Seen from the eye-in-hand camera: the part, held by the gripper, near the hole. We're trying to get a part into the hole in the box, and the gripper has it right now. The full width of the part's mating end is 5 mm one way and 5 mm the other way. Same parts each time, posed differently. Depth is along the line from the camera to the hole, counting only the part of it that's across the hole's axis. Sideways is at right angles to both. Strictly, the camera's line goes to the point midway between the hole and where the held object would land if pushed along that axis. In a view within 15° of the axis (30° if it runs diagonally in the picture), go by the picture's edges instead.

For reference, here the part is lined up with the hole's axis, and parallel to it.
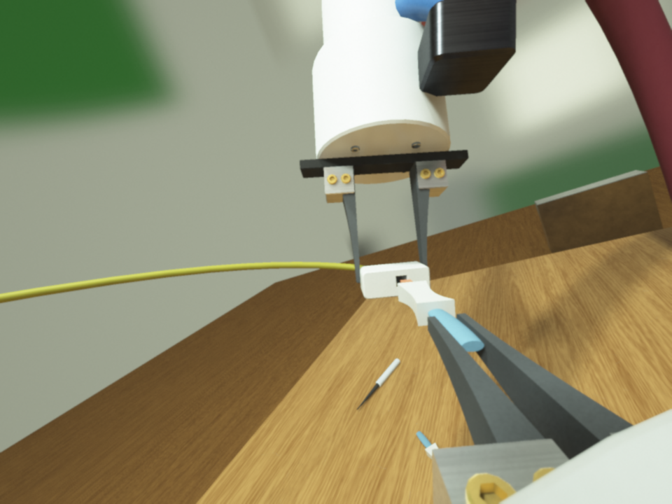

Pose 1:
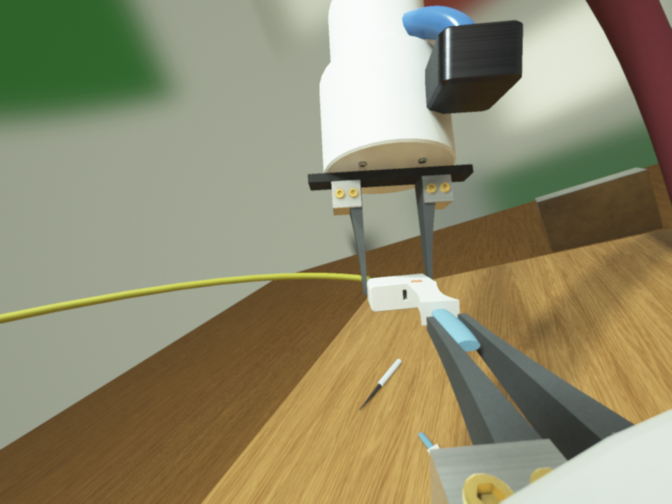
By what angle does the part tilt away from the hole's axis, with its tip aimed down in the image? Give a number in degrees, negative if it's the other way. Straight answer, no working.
0.9
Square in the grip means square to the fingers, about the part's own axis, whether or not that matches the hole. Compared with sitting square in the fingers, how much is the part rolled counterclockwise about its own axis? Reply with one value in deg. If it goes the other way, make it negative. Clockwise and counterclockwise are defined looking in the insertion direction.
-1.0
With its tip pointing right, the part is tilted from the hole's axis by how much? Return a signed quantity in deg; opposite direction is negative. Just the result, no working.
5.0
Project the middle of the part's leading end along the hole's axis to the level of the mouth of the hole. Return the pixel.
x=410, y=279

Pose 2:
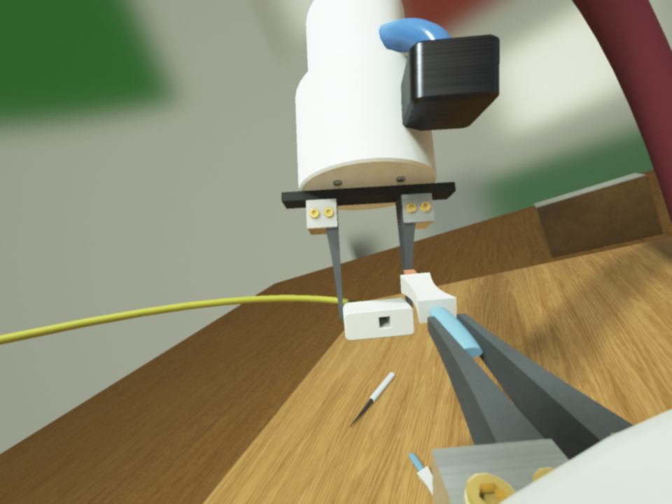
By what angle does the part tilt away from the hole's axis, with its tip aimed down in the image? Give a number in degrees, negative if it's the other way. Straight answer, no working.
-5.3
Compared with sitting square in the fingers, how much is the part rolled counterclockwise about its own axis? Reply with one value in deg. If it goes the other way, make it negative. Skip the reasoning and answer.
0.1
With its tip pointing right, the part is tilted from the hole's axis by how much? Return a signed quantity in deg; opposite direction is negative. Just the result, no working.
1.4
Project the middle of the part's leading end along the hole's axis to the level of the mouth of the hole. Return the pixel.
x=408, y=274

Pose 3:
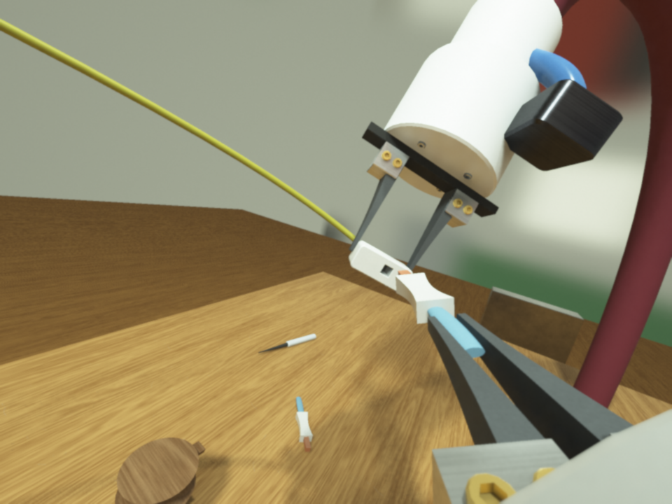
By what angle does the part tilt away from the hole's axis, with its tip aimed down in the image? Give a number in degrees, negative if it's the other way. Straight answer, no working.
0.0
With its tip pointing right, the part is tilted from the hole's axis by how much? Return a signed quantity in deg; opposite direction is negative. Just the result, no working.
0.0
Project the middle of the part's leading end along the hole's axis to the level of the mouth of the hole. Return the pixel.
x=392, y=263

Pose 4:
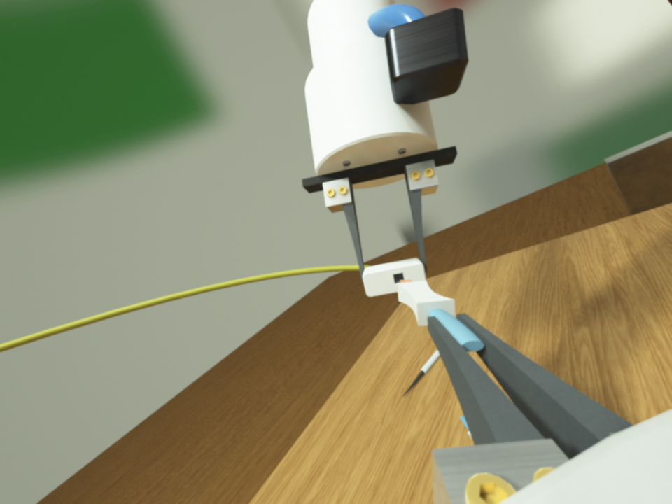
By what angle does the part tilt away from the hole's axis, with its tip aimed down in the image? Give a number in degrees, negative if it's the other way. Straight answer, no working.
2.2
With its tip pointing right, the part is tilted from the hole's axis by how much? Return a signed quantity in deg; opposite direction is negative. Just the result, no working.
-8.9
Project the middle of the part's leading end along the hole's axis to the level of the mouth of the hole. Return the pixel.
x=402, y=274

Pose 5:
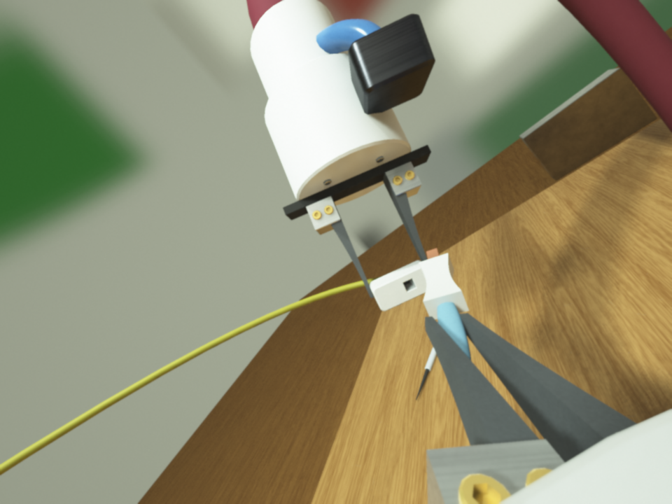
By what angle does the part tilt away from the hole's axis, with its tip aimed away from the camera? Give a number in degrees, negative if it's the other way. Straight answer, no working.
1.7
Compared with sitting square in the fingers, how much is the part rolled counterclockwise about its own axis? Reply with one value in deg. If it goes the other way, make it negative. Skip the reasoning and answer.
20.5
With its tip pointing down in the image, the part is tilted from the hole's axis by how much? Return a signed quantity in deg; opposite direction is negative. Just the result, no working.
-20.4
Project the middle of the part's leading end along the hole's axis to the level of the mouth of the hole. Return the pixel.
x=420, y=249

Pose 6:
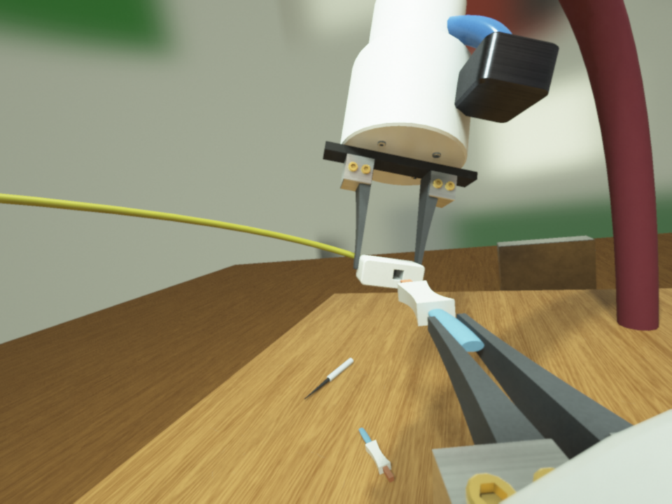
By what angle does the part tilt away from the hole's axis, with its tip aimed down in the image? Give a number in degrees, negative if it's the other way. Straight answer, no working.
0.6
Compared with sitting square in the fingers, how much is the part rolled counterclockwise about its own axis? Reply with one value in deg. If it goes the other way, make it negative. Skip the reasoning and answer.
0.0
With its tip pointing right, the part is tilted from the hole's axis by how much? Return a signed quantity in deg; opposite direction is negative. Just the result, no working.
5.1
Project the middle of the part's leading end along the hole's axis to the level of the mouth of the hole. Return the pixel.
x=394, y=277

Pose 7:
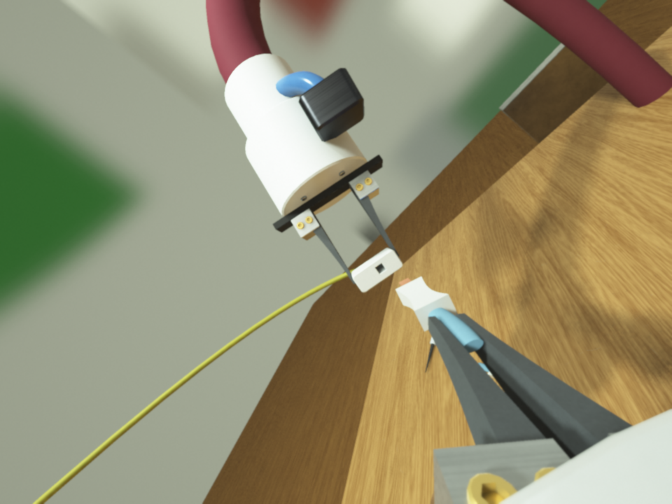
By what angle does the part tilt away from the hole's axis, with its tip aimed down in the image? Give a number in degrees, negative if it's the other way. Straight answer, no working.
0.0
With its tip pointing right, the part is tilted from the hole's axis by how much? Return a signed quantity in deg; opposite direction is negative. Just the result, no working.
0.0
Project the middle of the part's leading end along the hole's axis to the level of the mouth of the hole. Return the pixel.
x=384, y=265
